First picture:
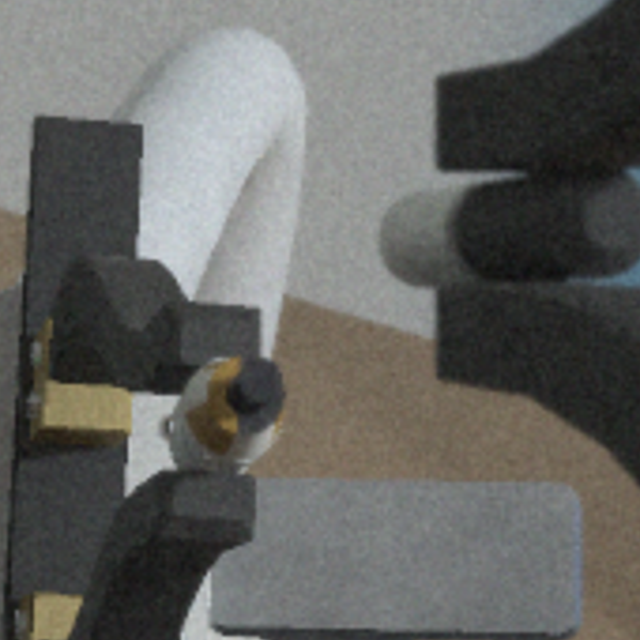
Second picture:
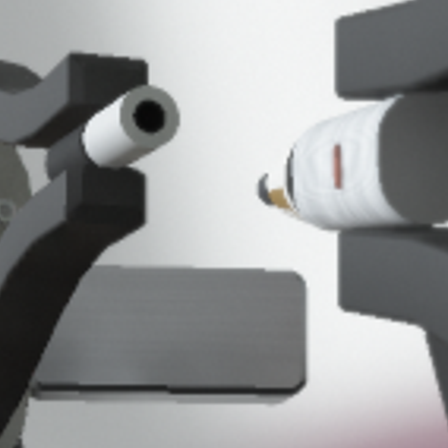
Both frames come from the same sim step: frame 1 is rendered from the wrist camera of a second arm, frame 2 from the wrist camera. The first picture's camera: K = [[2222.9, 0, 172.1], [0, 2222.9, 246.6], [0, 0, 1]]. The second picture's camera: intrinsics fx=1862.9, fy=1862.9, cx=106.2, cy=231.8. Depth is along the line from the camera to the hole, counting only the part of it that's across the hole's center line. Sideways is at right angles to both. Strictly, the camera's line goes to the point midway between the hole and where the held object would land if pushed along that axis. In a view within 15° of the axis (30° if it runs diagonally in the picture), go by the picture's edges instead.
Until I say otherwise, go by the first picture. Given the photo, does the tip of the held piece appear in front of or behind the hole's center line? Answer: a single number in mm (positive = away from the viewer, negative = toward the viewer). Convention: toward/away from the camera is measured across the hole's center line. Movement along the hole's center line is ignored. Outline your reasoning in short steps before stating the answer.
Leading end at (260, 379), hole at (423, 239)
Gap along the axis ≈ 19.1 mm
Pushed straight in, it lands at (327, 385)
Its miss has a component of 98.3 px toward the viewer
Scale that way ≈ 12.23 px/mm
Offset = 98.3 / 12.23 = 8.0 mm
=> -8.0
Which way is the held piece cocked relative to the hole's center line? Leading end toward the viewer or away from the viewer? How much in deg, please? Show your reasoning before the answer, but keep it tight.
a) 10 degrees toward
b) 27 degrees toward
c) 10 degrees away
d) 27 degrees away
Leading end at (260, 379)
50 mm back along its center line: (214, 428)
If it were straight, that would be at (134, 368)
The difference has a component of 77.3 px away from the viewer
At about 9.04 px/mm, that's 77.3 / 9.04 = 8.6 mm
Its rear end leans asin(8.6 / 50) = 10° that way, so its leading end points toward the viewer
=> a
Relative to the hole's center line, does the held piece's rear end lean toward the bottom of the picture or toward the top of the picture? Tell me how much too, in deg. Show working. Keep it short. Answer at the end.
Leading end at (260, 379)
50 mm back along its center line: (214, 428)
If it were straight, that would be at (134, 368)
The difference has a component of 62.2 px toward the bottom of the picture
At about 9.31 px/mm, that's 62.2 / 9.31 = 6.7 mm
Its rear end leans asin(6.7 / 50) = 8° that way, so its leading end points toward the top of the picture
=> 8 degrees down
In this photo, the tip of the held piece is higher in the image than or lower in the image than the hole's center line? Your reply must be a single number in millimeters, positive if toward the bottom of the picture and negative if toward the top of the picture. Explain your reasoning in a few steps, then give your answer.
Leading end at (260, 379), hole at (423, 239)
Gap along the axis ≈ 19.1 mm
Pushed straight in, it lands at (327, 385)
Its miss has a component of 144.3 px toward the bottom of the picture
Scale that way ≈ 12.87 px/mm
Offset = 144.3 / 12.87 = 11.2 mm
=> 11.2
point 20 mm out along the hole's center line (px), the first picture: (344, 248)
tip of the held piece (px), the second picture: (273, 189)
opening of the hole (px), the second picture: (149, 116)
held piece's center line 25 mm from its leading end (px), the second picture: (329, 177)
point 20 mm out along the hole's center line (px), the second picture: (208, 79)
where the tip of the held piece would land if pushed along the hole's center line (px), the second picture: (212, 215)
